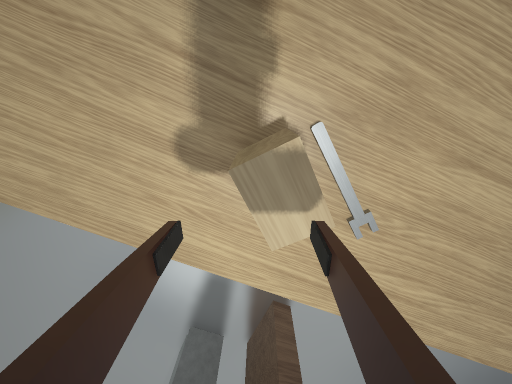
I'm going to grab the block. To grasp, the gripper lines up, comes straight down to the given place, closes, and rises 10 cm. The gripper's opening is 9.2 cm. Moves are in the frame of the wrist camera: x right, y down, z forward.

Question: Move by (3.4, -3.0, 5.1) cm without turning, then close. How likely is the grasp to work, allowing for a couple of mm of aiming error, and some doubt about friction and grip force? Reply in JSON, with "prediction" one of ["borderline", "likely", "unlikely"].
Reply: {"prediction": "likely"}
